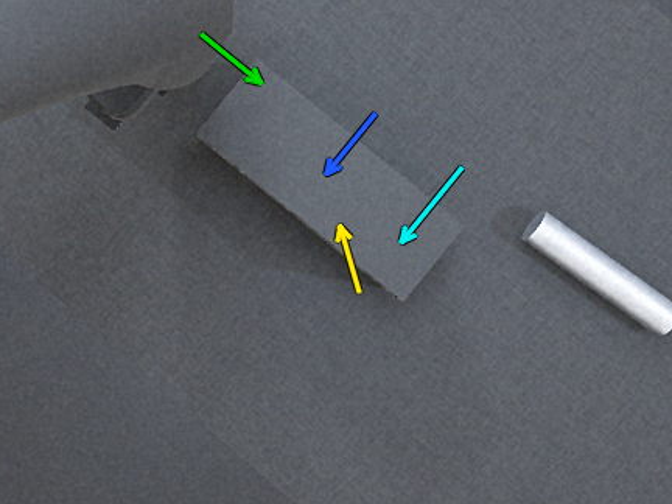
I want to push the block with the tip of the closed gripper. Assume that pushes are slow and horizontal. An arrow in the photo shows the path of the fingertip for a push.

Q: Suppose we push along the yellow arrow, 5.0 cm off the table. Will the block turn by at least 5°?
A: Yes
